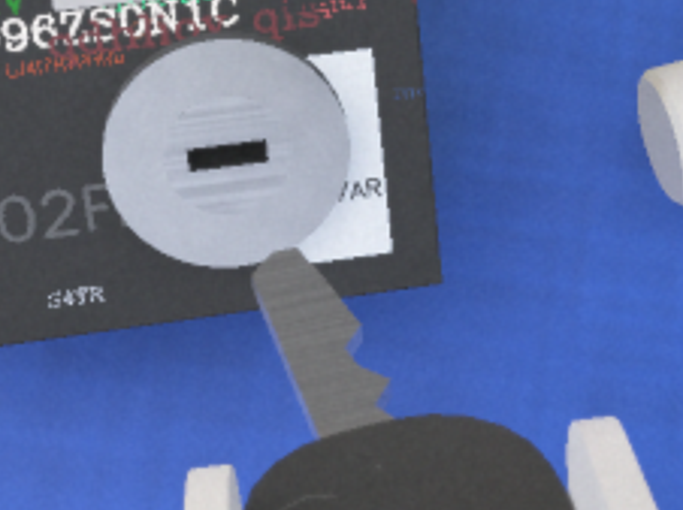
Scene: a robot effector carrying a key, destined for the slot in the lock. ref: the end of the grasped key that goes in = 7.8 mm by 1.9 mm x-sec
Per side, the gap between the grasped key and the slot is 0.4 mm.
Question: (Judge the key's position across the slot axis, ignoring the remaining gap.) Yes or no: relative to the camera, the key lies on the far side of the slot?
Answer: Yes
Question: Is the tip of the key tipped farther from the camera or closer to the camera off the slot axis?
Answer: Closer
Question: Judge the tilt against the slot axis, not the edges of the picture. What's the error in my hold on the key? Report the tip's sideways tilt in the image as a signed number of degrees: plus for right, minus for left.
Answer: -9.2°
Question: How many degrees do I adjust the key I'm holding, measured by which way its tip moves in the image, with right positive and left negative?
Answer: 9.2°
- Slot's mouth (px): [227, 155]
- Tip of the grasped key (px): [285, 257]
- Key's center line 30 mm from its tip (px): [368, 441]
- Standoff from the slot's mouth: 0.0231 m
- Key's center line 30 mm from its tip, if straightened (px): [307, 416]
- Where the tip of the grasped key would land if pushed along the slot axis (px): [272, 166]
